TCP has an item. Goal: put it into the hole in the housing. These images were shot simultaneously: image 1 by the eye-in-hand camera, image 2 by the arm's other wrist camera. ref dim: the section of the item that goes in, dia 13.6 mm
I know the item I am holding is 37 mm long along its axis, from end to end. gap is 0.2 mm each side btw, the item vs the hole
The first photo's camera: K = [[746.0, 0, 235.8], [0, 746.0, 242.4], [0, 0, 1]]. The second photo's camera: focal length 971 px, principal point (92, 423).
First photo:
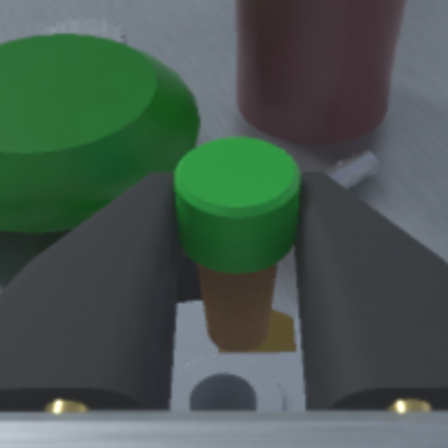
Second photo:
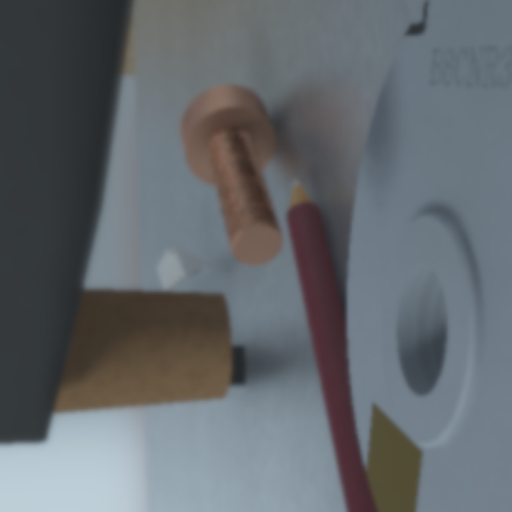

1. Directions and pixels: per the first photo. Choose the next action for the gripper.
Shift the item 3.0 mm left and 1.9 mm toward the camera. Then guide it straight in.
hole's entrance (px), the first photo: (223, 401)
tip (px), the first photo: (237, 328)
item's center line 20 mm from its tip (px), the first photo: (237, 250)
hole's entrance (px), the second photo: (420, 330)
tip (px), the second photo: (221, 346)
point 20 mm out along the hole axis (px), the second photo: (232, 335)
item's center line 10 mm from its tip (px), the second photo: (129, 348)
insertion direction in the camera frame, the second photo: [1.00, -0.03, 0.05]
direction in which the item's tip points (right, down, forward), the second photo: [1.00, -0.03, 0.05]
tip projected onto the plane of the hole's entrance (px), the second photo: (408, 341)
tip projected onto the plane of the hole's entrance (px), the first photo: (238, 393)
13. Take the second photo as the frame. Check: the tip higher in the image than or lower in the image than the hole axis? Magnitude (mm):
1.1 mm lower
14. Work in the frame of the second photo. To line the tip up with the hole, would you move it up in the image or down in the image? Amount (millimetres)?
1.1 mm up
